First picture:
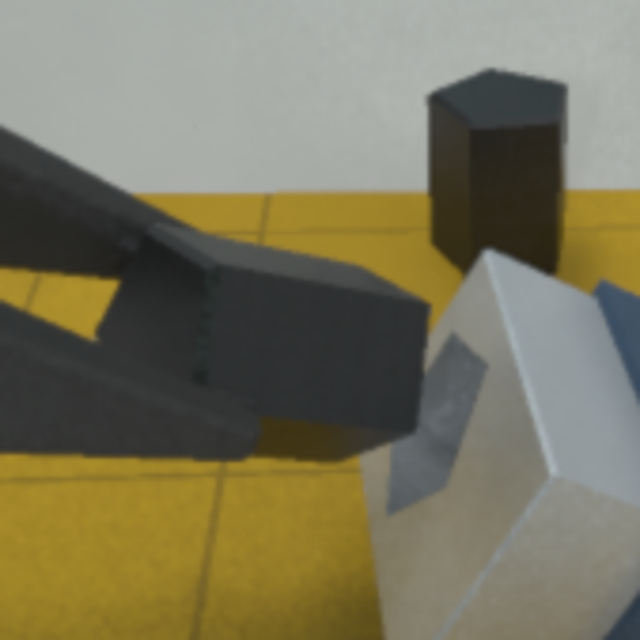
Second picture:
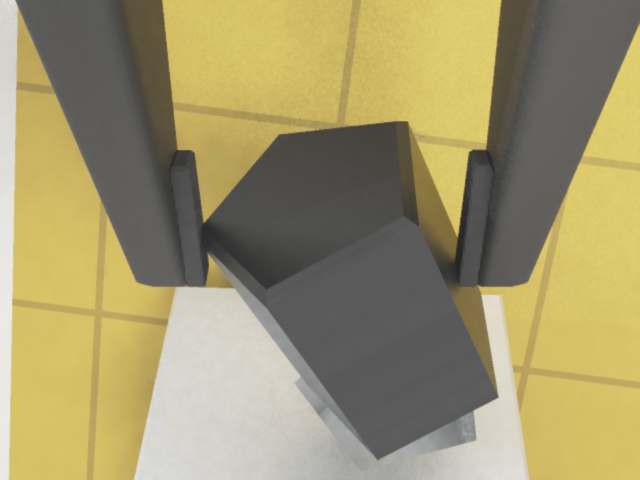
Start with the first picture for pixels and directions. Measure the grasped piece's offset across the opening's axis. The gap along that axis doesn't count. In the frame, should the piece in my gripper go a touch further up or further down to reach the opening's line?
down
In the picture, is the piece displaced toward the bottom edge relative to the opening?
No
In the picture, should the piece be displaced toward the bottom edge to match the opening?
Yes
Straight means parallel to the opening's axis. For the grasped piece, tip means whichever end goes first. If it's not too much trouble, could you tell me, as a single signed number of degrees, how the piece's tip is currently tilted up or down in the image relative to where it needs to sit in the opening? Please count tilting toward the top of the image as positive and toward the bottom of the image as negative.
+11°
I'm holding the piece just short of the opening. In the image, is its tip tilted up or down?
Up
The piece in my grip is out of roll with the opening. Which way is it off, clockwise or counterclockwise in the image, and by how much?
Counterclockwise, by 2°.
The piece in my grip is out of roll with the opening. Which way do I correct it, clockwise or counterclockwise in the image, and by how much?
Clockwise, by 2°.
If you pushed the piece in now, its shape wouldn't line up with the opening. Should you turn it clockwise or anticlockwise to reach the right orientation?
Turn it clockwise.
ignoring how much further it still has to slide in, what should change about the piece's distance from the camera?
make it farther
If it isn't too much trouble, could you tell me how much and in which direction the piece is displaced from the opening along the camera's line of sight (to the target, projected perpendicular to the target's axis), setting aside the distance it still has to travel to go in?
1 mm toward the camera
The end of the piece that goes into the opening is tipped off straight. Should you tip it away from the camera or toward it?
toward
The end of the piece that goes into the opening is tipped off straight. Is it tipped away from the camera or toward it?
away
